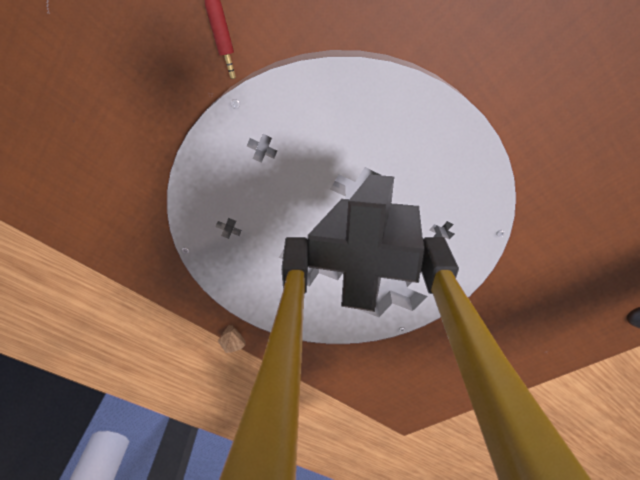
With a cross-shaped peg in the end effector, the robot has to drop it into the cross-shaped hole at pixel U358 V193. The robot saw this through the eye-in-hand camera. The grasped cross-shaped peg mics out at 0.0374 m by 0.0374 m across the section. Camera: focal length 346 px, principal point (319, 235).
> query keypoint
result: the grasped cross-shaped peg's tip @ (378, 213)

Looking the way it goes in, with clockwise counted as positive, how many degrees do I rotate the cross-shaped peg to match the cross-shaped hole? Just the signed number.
+27
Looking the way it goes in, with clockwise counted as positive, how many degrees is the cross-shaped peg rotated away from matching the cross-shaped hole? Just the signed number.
-27
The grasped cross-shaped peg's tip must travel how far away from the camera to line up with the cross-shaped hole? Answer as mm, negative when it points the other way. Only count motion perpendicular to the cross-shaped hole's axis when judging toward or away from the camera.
27.2
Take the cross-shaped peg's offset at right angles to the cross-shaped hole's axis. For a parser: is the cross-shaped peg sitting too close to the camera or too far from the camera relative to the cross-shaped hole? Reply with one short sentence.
It is too close to the camera.
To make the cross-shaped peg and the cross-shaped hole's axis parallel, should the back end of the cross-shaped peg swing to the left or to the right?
right
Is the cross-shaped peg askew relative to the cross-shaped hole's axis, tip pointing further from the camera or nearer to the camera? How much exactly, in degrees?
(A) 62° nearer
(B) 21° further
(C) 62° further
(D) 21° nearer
B
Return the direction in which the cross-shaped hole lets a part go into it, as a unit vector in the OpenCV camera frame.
[0.03, -0.60, 0.80]
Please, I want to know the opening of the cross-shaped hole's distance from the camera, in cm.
24.7 cm
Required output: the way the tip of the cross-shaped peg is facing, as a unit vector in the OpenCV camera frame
[0.24, -0.30, 0.92]
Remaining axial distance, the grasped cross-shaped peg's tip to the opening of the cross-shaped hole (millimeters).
69.1 mm
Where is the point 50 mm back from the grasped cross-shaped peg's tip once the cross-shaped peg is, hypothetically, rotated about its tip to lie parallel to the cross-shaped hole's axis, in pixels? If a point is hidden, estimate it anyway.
(392, 285)
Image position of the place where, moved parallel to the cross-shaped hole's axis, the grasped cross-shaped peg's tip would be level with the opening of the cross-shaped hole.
(367, 155)
